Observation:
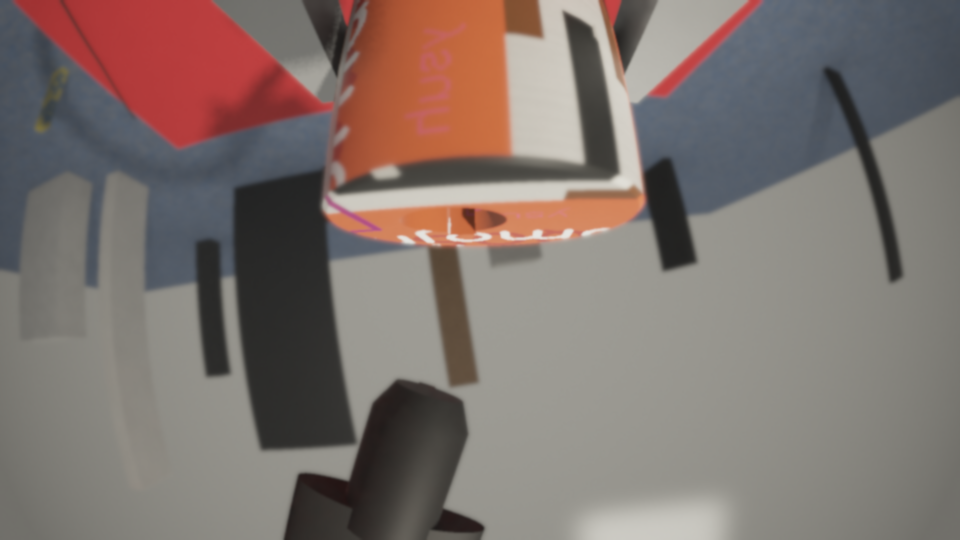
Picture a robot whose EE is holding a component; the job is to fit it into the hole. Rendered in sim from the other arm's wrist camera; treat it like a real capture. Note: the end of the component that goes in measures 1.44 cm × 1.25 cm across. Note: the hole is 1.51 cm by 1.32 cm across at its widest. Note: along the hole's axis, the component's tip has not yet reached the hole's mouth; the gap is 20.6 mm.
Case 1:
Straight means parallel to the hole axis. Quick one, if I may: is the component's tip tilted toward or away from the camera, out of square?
Away

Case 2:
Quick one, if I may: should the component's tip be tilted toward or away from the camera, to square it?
Toward

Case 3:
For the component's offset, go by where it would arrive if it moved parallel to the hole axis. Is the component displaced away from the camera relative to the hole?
Yes

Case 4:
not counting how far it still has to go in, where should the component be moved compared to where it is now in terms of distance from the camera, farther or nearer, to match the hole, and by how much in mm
nearer, 1 mm

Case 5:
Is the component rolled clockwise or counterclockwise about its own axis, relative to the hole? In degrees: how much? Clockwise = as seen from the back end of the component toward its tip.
16° clockwise

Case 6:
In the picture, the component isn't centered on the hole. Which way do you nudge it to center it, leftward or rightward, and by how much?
Rightward, 3 mm

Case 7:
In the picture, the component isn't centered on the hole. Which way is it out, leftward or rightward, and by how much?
Leftward, 3 mm

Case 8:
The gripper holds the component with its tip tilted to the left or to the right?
The tip is tilted to the right.

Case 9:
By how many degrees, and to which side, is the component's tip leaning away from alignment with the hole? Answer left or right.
19 degrees, right
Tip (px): (429, 390)
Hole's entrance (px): (453, 221)
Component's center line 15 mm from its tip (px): (395, 496)
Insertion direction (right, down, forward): [-0.02, -0.99, 0.10]
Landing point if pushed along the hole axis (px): (427, 223)
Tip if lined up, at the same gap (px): (456, 391)
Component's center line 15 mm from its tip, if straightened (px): (434, 498)
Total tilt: 20°
